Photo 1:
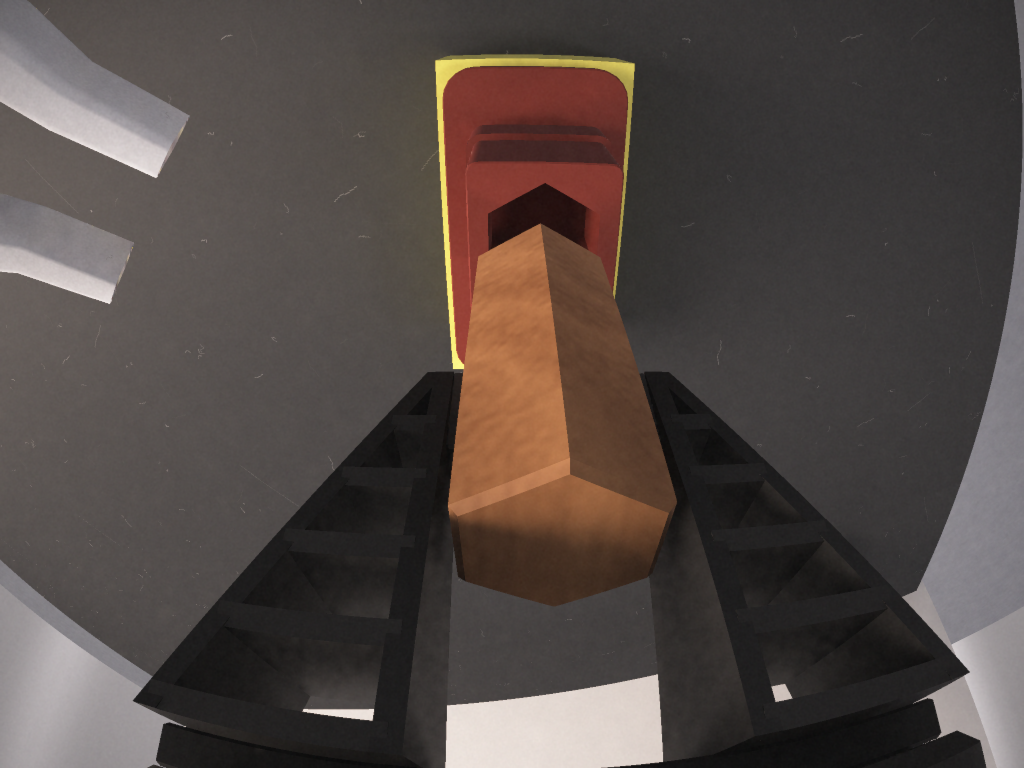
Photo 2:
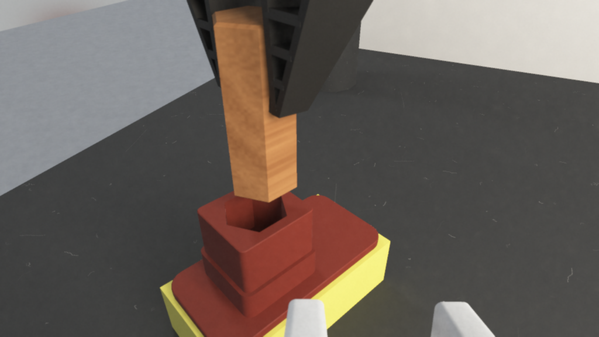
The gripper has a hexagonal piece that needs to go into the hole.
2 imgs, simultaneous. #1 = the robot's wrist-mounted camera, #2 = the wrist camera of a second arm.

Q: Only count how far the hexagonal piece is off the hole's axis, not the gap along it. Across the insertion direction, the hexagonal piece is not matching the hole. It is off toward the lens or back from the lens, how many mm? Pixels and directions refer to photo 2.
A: Back from the lens, 1 mm.
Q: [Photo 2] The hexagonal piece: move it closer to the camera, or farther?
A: Closer
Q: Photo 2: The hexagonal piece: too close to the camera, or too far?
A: Too far
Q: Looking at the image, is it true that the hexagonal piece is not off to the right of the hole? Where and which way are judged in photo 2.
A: No
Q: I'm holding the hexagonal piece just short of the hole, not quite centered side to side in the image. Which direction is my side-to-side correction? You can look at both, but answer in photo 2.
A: Leftward.
